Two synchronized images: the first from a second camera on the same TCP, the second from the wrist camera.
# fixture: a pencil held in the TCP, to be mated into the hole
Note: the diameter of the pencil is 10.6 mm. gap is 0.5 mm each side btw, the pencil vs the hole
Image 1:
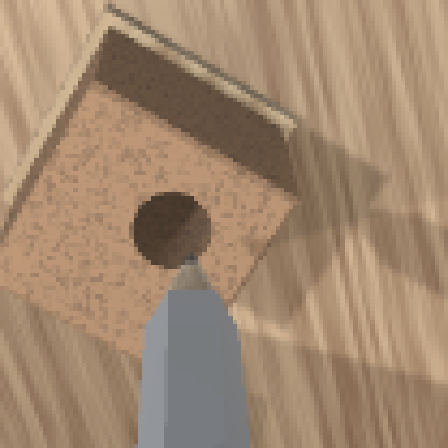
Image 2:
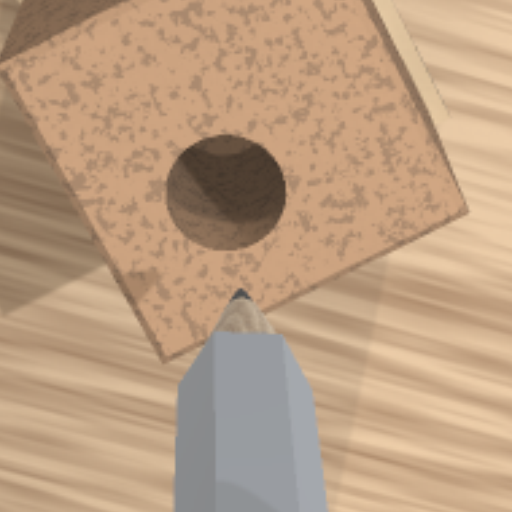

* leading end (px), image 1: (190, 257)
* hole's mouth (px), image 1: (171, 230)
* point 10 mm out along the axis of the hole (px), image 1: (171, 254)
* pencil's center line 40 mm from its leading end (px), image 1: (192, 394)
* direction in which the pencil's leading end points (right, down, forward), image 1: [0.02, -0.45, 0.89]
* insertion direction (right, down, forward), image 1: [0.02, -0.45, 0.89]
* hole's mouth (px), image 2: (225, 193)
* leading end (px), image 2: (240, 294)
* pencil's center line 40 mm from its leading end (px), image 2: (249, 474)
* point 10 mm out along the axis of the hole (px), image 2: (226, 223)
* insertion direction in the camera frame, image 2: [-0.07, -0.26, 0.96]
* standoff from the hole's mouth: 19.3 mm
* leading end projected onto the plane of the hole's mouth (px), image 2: (237, 230)
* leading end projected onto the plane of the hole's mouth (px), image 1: (189, 211)
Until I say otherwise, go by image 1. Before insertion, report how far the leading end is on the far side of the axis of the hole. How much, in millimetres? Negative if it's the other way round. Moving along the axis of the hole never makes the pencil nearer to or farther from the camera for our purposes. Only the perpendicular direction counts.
-3.0
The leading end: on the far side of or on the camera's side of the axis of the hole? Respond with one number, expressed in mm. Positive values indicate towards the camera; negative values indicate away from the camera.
3.0
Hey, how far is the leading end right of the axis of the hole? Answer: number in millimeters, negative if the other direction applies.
2.6
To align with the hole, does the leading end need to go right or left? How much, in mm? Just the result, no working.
left, 2.6 mm
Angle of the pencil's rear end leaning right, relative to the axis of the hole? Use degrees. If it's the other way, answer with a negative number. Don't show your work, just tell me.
0
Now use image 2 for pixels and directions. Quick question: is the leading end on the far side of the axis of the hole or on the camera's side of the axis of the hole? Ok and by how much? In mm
far side, 3.8 mm
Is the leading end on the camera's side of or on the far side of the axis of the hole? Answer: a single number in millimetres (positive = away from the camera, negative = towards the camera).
3.8
